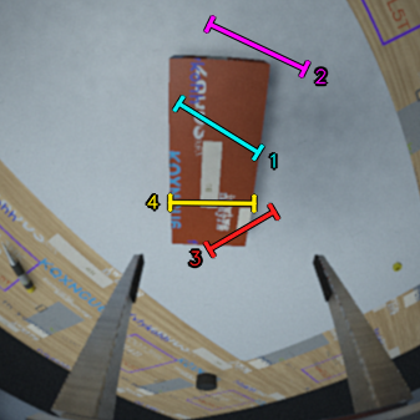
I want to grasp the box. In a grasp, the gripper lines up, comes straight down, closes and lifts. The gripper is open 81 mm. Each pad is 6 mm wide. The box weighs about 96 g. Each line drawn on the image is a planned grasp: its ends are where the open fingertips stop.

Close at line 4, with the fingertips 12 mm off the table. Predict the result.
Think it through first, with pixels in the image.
Open fingertips: (170, 202) and (254, 203)
Way in: clear.
The fingers overlap it by 18 mm from their tips.
Width at the pads: 73 mm
Once gripped, the pads press on it head-on.
Weight: about 96 g
Center of mass: (213, 158), 48 mm horizontally from the middle of where it's gripped
The pads can hold that.
Answer: It's held firmly, and lifts cleanly.
